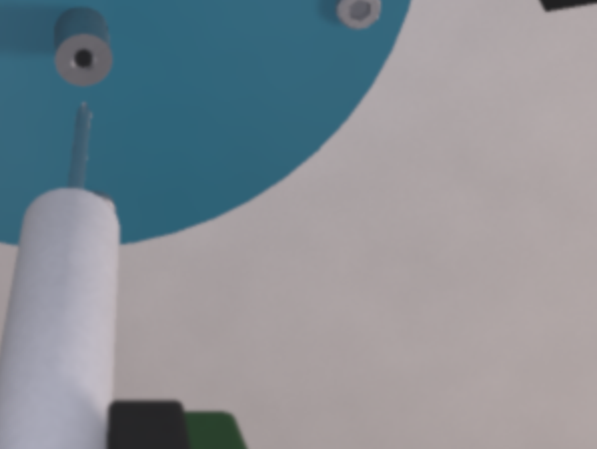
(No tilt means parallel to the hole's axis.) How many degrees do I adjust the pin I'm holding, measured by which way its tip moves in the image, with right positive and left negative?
-6°
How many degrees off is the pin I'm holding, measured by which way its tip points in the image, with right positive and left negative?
6°
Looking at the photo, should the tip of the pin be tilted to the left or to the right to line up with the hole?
To the left.
